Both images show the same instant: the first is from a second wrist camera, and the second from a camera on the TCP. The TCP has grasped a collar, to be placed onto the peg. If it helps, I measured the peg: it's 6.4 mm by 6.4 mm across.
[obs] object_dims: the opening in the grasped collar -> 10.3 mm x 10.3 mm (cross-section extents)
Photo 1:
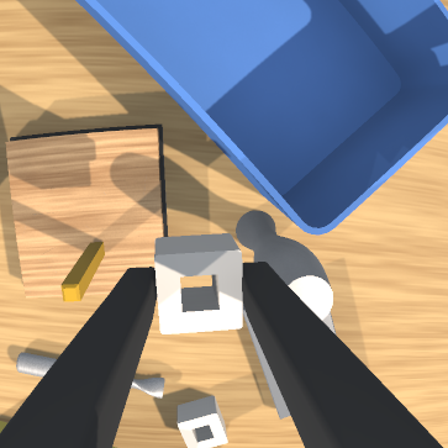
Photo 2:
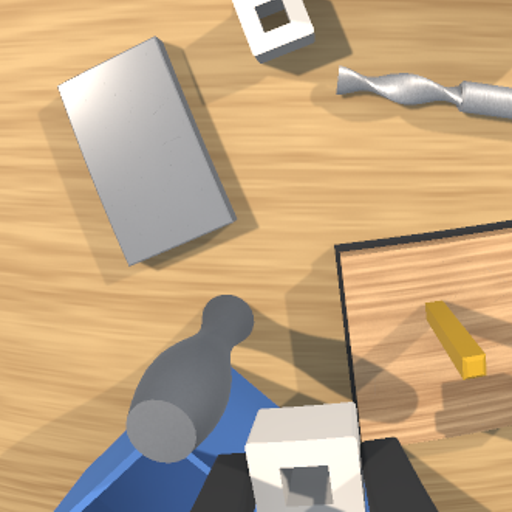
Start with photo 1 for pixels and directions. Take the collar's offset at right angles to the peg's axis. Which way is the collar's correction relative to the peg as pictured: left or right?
Left

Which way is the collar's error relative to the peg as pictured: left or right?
Right

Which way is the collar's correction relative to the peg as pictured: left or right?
Left

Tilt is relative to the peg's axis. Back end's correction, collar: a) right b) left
b

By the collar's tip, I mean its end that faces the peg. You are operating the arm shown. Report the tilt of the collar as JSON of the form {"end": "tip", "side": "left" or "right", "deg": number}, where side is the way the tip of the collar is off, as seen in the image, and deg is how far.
{"end": "tip", "side": "left", "deg": 2}

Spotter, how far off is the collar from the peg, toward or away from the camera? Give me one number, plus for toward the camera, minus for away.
+24.6 mm

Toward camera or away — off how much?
24.6 mm toward the camera.

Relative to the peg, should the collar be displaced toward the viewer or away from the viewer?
Away from the viewer
